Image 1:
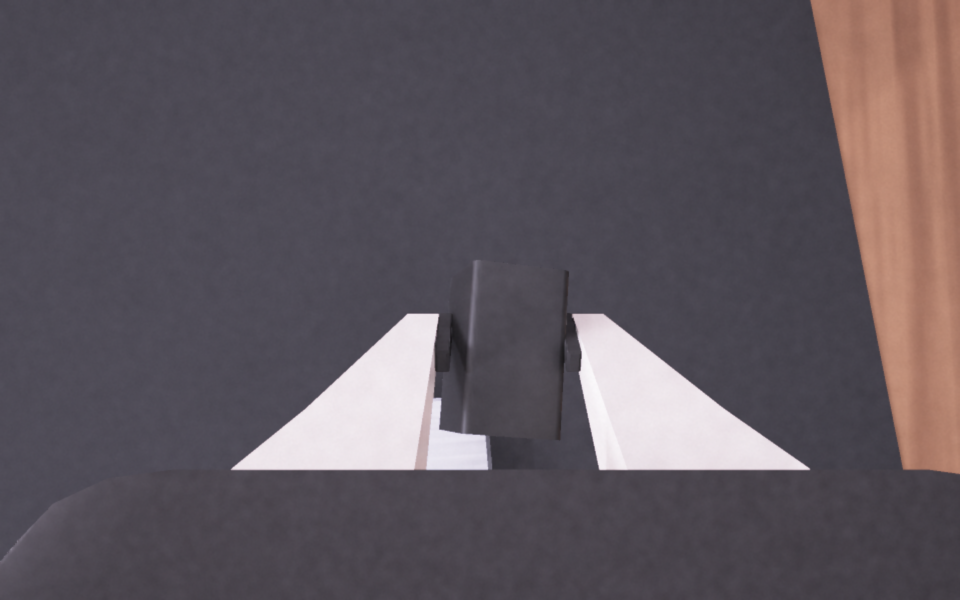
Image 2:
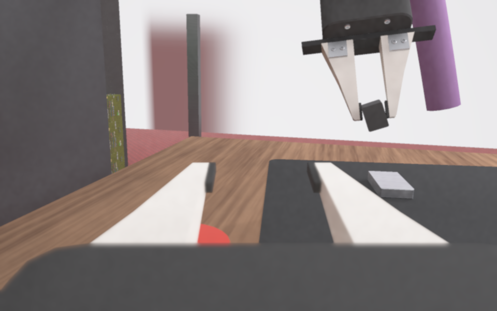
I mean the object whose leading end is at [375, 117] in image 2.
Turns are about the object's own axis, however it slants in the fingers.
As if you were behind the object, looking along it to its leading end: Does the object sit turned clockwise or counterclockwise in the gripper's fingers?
clockwise
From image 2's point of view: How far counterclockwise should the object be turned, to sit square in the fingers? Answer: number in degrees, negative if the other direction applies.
-14
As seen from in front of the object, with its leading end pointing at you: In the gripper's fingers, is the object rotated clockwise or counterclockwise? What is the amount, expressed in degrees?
counterclockwise, 14°
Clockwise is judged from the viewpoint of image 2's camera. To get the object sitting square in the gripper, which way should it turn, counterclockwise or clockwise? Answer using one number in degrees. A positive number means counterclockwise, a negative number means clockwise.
-14
